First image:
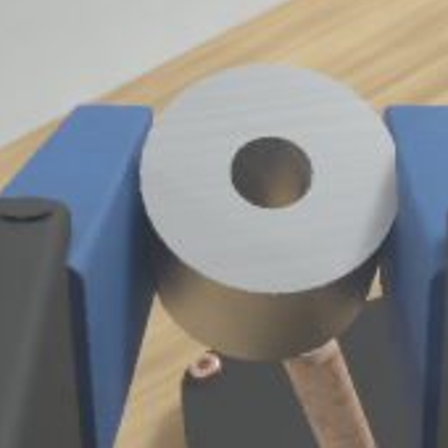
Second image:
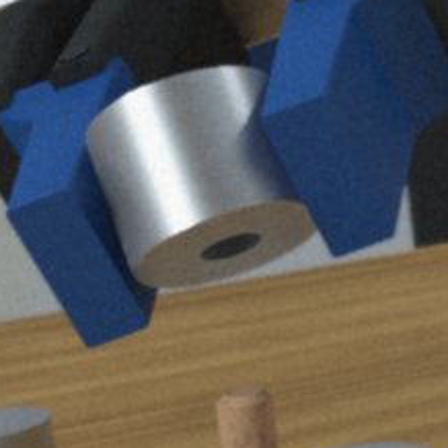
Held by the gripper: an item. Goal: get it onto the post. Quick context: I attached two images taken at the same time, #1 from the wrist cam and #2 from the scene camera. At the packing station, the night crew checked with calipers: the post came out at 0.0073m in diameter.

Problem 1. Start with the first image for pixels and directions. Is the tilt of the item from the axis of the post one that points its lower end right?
no
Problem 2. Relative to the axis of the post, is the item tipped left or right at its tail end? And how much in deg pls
11° right
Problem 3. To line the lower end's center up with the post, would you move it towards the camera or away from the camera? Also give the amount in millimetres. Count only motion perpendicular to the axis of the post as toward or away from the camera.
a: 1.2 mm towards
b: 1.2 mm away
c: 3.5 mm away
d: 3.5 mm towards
c
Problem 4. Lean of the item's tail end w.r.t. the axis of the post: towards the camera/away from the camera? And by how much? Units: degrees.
28° towards
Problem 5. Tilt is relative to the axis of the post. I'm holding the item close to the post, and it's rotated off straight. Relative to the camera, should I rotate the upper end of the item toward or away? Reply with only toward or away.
away
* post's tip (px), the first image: [305, 340]
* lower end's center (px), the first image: [262, 255]
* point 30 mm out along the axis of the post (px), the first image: [236, 164]
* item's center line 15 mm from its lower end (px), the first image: [268, 196]
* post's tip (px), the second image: [242, 392]
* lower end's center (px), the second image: [231, 246]
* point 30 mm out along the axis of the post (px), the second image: [211, 170]
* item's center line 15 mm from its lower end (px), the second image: [194, 147]
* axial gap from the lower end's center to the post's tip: 19.1 mm
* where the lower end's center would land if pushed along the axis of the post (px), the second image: [250, 385]
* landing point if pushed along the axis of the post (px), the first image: [304, 362]
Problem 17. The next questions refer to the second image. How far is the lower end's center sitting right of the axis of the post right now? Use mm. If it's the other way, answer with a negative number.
1.1
